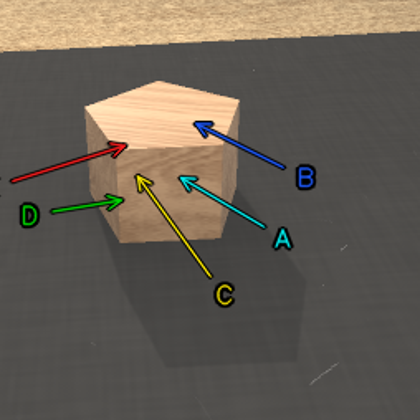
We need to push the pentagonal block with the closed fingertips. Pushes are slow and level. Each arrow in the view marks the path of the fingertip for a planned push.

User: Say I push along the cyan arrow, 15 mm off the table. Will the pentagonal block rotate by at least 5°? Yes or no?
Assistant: No

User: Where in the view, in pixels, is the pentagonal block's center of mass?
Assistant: [164, 160]

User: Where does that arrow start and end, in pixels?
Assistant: From [264, 226] to [181, 177]
